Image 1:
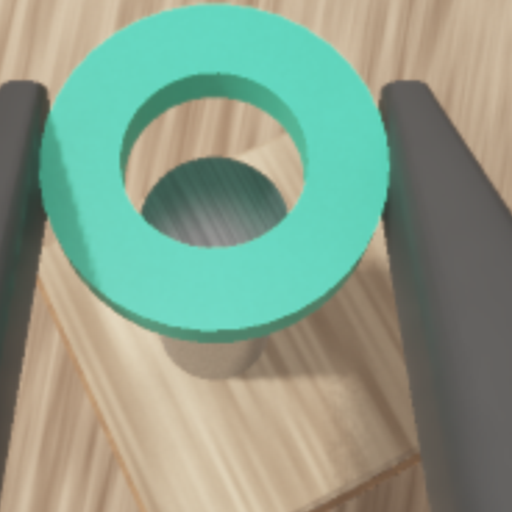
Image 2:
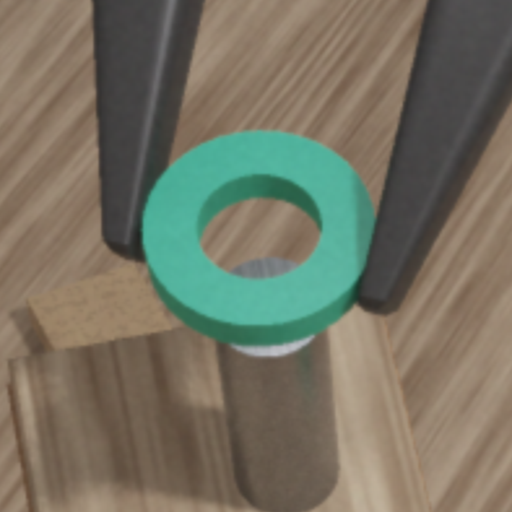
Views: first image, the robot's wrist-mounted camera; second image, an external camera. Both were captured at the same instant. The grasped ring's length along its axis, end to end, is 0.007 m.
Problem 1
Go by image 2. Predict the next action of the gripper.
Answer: It's lined up and straight, so slide it straight on.
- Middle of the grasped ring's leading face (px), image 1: [214, 179]
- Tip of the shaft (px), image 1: [214, 227]
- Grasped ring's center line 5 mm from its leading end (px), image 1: [214, 163]
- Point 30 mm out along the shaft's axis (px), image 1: [214, 135]
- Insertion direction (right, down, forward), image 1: [0.00, 0.38, 0.93]
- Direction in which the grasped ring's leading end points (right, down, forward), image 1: [0.01, 0.37, 0.93]
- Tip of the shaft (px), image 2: [268, 306]
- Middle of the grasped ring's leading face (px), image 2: [261, 249]
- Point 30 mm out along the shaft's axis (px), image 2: [256, 202]
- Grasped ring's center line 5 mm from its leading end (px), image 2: [259, 232]
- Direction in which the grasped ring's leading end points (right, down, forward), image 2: [-0.05, 0.47, 0.88]
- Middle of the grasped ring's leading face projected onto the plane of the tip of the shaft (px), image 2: [268, 307]
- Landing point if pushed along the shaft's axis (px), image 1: [214, 226]
